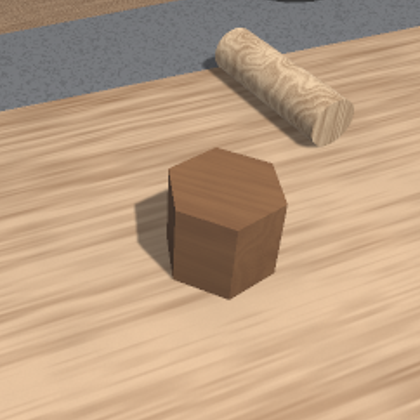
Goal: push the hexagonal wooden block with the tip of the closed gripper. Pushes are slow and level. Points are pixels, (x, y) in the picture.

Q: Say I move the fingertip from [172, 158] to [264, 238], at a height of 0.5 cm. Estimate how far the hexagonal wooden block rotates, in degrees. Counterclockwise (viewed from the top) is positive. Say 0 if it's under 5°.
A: -48
